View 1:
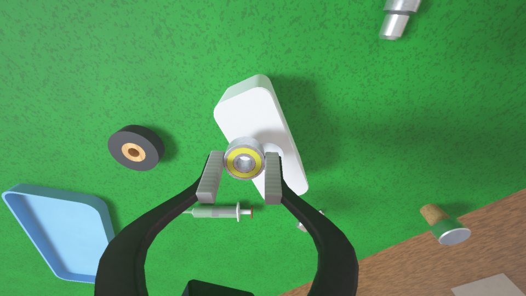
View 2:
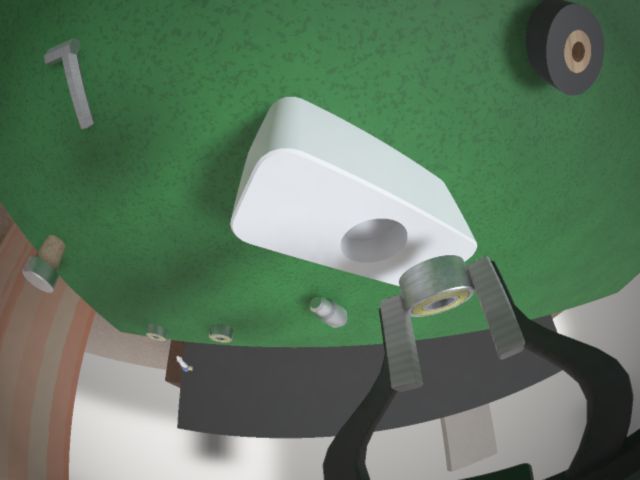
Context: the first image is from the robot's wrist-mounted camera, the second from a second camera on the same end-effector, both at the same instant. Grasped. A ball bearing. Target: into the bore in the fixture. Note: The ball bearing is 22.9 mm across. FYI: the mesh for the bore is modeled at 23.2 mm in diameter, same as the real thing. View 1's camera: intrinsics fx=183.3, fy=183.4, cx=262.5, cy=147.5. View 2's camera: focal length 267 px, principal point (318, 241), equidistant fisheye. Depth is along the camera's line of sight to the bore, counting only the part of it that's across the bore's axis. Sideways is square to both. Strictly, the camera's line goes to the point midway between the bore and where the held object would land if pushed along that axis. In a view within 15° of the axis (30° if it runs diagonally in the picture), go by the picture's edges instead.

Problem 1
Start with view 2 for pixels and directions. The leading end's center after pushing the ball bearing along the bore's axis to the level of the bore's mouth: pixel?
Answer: (421, 242)

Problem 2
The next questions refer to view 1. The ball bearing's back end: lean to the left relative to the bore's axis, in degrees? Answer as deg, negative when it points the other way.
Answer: -1

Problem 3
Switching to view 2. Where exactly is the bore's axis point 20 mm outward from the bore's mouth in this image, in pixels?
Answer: (386, 295)

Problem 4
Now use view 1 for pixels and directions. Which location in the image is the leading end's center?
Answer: (245, 154)

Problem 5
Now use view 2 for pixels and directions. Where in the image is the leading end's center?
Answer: (431, 273)

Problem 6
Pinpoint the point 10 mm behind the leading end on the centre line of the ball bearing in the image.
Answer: (440, 301)

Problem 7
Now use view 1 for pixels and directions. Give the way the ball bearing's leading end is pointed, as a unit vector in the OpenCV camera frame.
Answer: [-0.02, -0.45, 0.90]

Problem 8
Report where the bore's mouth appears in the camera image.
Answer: (267, 157)

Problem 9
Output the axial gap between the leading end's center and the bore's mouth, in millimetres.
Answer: 13.1 mm

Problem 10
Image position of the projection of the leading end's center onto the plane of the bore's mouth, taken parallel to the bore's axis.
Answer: (247, 143)

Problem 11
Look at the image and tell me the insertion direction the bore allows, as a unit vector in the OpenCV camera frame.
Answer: [0.00, -0.53, 0.85]

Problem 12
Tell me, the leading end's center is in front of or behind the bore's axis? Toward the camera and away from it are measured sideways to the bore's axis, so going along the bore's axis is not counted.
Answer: in front

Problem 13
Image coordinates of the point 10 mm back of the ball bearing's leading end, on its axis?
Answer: (244, 162)

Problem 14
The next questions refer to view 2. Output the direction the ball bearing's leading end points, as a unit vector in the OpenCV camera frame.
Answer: [-0.10, -0.82, 0.56]

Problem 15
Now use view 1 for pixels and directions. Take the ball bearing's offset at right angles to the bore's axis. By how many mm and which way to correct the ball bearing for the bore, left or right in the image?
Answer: 13.9 mm right

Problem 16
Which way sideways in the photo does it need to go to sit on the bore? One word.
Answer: right

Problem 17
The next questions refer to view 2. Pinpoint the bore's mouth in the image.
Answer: (374, 242)

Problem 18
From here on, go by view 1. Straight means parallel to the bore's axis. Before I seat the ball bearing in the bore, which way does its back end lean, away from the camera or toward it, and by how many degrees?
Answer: Toward the camera, by 6 degrees.

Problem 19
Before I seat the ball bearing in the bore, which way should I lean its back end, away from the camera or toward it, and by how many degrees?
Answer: Away from the camera, by 6 degrees.
